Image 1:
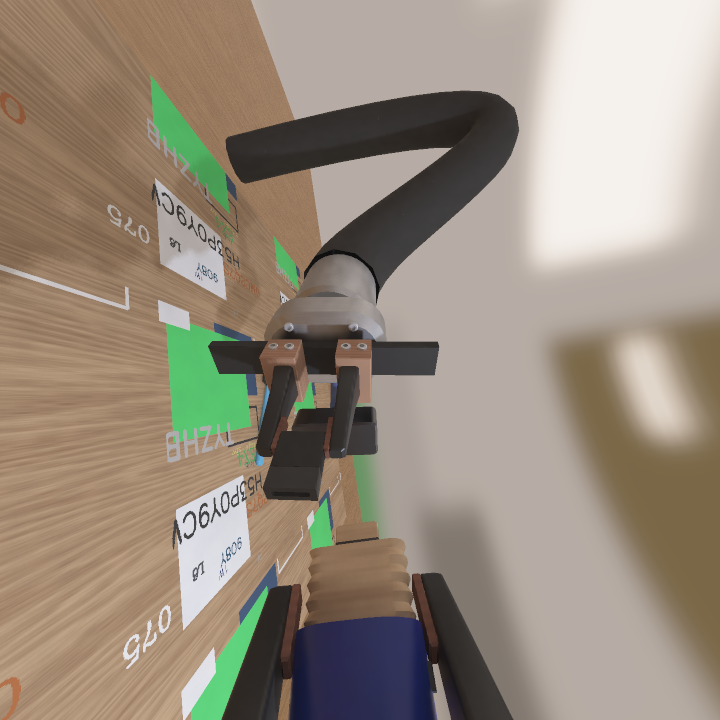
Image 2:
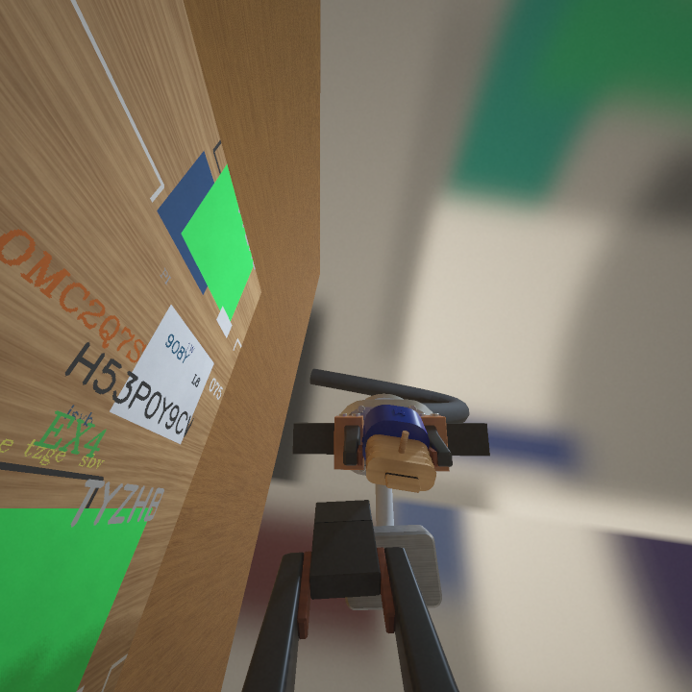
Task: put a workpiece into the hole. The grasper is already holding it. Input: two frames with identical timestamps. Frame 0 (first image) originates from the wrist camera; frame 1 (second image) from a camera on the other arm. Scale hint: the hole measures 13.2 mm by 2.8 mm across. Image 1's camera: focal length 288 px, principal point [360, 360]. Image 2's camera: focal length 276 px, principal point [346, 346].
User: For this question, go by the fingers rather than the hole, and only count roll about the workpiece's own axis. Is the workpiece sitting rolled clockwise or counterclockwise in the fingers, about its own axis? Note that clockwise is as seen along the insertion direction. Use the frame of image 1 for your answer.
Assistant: counterclockwise
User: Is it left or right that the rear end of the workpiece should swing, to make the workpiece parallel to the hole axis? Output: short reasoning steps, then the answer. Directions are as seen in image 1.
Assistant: Tip at [356, 525]
30 mm back along its center line: [362, 666]
If it were straight, that would be at [350, 665]
The difference has a component of 12.6 px right
At about 4.4 px/mm, that's 12.6 / 4.4 = 2.9 mm
Its rear end leans asin(2.9 / 30) = 6° that way, so its tip points left
So: left
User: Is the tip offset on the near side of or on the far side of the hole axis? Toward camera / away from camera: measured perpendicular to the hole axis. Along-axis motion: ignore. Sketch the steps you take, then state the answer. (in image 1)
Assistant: Image 1: tip at [356, 525], hole at [290, 494]
Image 2: tip at [403, 488], hole at [342, 510]
Let g be the gap along the axis, d the offset away from image 1's camera, and s the offset to the right in image 1
s ≈ 22.6 mm
In image 1 it looks 5.1 mm out along the axis: 0.89 g + 0.45 d - 0.05 s = 5.1
In image 2 it looks 6.3 mm out along the axis: 0.69 g + 0.71 d + 0.13 s = 6.3
Solving: g = 9.1 mm, d = -4.1 mm
So: near side
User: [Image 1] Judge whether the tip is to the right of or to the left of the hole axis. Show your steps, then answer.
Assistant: Tip at [356, 525], hole at [290, 494]
Gap along the axis ≈ 9.2 mm
Pushed straight in, it lands at [358, 496]
Its miss has a component of 67.2 px right
Scale that way ≈ 2.98 px/mm
Offset = 67.2 / 2.98 = 22.6 mm
So: right
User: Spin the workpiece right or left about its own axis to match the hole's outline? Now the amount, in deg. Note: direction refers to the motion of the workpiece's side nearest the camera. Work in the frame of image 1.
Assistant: right, 10°
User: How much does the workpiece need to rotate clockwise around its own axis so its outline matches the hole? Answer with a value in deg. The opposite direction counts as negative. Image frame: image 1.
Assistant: 10
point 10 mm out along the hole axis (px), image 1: [283, 525]
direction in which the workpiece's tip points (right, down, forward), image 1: [-0.05, -0.62, 0.78]
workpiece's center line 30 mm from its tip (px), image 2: [394, 440]
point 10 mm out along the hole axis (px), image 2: [342, 489]
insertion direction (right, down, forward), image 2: [0.04, 0.23, -0.97]
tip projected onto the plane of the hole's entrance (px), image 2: [410, 507]
